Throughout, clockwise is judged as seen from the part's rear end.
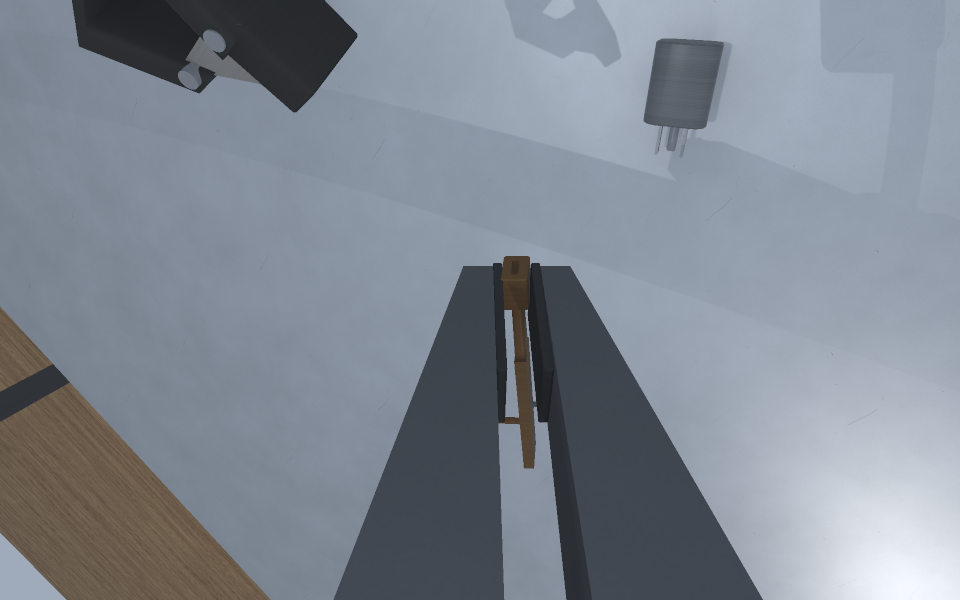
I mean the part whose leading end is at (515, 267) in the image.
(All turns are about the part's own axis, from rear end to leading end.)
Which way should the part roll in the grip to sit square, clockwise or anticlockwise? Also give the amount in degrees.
8° clockwise

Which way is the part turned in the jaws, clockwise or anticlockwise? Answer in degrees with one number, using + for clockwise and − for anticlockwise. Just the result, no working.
-8
